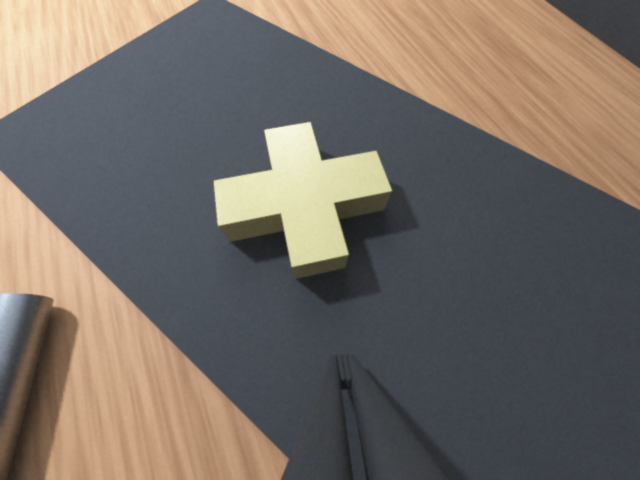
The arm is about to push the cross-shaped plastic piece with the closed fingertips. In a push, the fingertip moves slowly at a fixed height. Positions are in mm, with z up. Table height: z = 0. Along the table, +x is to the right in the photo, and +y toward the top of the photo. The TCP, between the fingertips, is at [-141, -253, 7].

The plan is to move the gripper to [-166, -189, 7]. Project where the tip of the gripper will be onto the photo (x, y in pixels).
[292, 229]

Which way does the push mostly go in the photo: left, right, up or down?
up

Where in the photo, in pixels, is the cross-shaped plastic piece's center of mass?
[303, 196]

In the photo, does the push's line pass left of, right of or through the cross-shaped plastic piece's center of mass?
Left of it

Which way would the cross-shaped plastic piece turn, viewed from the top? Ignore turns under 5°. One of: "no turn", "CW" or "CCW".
CW
